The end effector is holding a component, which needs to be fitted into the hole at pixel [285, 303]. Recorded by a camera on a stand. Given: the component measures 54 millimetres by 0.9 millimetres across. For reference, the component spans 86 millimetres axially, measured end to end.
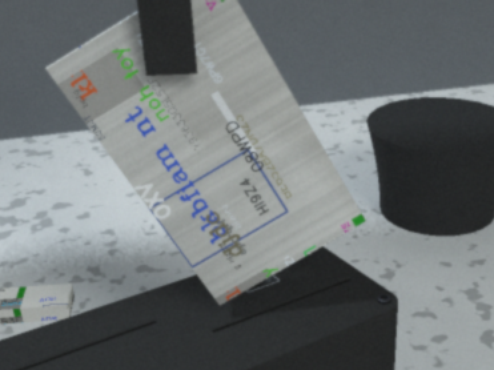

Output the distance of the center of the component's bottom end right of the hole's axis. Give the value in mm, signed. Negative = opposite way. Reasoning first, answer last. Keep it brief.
Lower end at [292, 263], hole at [285, 303]
Gap along the axis ≈ 18.3 mm
Pushed straight in, it lands at [293, 311]
Its miss has a component of 8.5 px right
Scale that way ≈ 3.02 px/mm
Offset = 8.5 / 3.02 = 2.8 mm
So: 2.8
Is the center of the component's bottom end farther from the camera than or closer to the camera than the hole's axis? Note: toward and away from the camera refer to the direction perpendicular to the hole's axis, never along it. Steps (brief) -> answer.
Lower end at [292, 263], hole at [285, 303]
Gap along the axis ≈ 18.3 mm
Pushed straight in, it lands at [293, 311]
Its miss has a component of 8.7 px closer to the camera
Scale that way ≈ 1.64 px/mm
Offset = 8.7 / 1.64 = 5.3 mm
So: closer
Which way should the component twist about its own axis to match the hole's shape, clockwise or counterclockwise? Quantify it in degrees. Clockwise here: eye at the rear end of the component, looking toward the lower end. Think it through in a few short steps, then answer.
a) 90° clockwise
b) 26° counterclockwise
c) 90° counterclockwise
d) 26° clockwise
Across its lower end, its midline runs from [223, 303] to [362, 222]
Matched to the hole, that would run from [232, 315] to [349, 214]
So it's rolled about 26° clockwise
So: b
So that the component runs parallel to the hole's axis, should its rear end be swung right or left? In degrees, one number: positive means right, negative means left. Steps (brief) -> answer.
Lower end at [292, 263]
50 mm back along its center line: [204, 129]
If it were straight, that would be at [288, 111]
The difference has a component of 85.0 px left
At about 3.51 px/mm, that's 85.0 / 3.51 = 24.2 mm
Its rear end leans asin(24.2 / 50) = 29° that way, so its lower end points right
So: 29
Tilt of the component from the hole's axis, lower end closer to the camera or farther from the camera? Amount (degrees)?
closer, 4°
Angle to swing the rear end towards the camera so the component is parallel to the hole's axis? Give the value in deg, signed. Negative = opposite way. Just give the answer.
4
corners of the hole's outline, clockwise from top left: [213, 328], [347, 278], [349, 279], [216, 330]
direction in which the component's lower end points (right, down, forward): [0.47, 0.74, 0.48]
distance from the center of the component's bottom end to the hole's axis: 6.0 mm
